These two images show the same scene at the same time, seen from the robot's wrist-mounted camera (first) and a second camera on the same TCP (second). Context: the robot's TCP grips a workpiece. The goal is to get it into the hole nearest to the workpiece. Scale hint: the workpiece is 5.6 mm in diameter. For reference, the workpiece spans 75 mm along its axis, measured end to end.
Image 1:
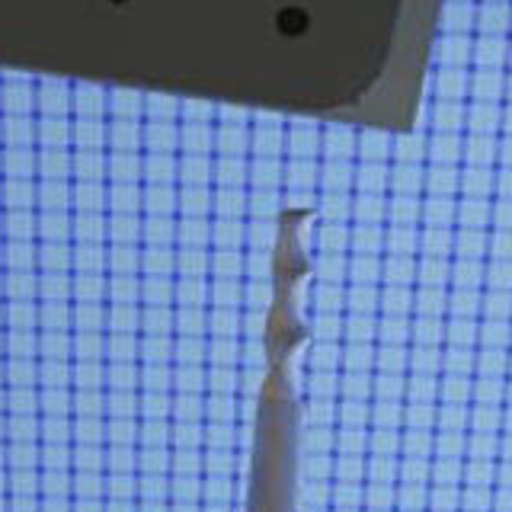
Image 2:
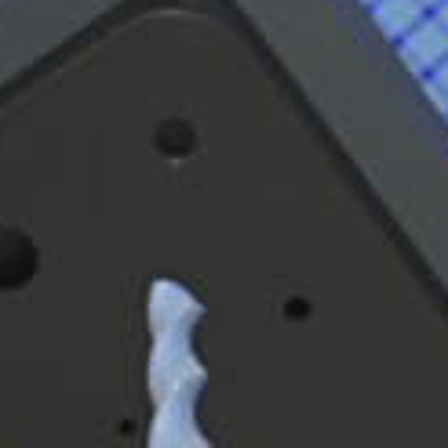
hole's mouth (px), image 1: (292, 22)
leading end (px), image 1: (296, 215)
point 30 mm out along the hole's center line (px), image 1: (293, 96)
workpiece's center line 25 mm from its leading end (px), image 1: (287, 325)
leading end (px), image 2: (175, 299)
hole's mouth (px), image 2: (174, 140)
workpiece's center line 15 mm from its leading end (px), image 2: (178, 366)
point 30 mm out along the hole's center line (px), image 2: (165, 218)
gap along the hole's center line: 60.0 mm
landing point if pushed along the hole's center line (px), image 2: (191, 122)
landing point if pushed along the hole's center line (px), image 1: (292, 41)
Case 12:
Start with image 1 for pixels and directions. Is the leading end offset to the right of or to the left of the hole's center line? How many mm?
0.0 mm
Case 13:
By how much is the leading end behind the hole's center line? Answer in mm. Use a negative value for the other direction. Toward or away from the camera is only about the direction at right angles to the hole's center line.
3.5
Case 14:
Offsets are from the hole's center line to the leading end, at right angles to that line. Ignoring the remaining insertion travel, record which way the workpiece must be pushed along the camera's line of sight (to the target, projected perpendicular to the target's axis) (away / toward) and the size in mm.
Toward, 3.5 mm
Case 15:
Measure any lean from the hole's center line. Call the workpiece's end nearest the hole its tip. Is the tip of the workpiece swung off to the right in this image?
Yes.
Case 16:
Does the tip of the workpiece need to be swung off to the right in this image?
No.
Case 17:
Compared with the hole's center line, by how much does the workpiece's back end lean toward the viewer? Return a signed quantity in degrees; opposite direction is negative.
-1.2
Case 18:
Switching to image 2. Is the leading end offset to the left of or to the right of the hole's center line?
right
